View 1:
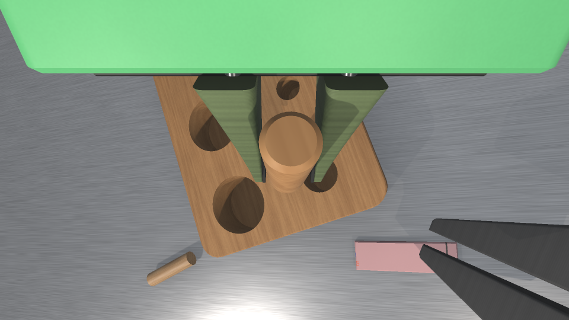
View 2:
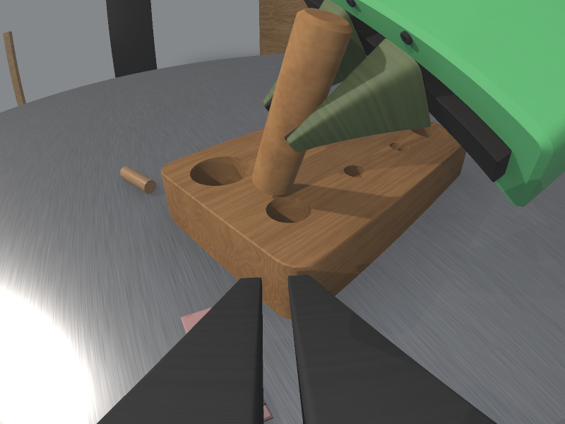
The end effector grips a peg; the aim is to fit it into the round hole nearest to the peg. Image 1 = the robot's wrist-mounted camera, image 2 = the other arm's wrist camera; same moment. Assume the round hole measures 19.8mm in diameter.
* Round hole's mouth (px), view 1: (319, 173)
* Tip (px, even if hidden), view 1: (286, 175)
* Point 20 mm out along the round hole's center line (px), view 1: (310, 173)
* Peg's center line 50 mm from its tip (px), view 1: (288, 159)
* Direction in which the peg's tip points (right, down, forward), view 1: [0.00, 0.17, 0.98]
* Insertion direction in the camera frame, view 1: [0.33, 0.05, 0.94]
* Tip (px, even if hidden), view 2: (271, 182)
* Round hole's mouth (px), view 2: (288, 209)
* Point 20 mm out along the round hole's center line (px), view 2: (289, 168)
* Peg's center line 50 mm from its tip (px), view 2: (301, 90)
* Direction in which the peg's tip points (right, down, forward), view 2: [-0.24, 0.62, 0.74]
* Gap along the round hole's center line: 4.5 mm
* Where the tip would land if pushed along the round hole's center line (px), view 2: (271, 191)
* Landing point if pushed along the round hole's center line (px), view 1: (289, 175)
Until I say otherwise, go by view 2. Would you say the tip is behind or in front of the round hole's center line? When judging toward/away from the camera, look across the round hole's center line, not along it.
Behind
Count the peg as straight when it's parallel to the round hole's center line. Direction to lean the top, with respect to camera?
Away from the camera.
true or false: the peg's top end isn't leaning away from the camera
true
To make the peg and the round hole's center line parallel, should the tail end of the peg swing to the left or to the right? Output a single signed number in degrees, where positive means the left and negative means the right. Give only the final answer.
+14
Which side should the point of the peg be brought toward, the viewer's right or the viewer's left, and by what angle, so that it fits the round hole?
The viewer's right, 14°
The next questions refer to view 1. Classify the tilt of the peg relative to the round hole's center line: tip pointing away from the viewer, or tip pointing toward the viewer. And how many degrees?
Away, 19°
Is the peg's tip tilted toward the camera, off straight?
No.
